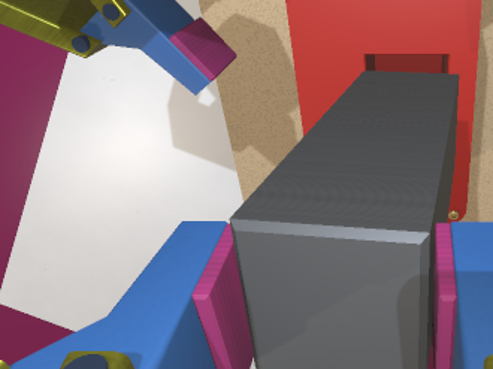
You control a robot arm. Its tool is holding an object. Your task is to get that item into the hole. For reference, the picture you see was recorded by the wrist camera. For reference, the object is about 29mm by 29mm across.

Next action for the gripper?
Swing the object's back end 7° right and 7° away from the camera, pivoting on its tip. Move the object 1.5 mm left and 4.8 mm away from the camera. Then slide it straight in.
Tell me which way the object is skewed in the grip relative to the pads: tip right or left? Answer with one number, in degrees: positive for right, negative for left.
+7
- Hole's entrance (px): [407, 94]
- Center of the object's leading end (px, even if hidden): [411, 117]
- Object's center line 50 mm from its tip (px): [384, 183]
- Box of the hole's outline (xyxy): [365, 55, 448, 130]
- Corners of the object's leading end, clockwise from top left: [368, 73], [455, 76], [451, 158], [371, 154]
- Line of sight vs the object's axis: 19°
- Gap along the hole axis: 29.7 mm
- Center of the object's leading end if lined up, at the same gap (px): [406, 131]
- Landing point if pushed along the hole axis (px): [411, 82]
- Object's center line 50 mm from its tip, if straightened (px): [409, 208]
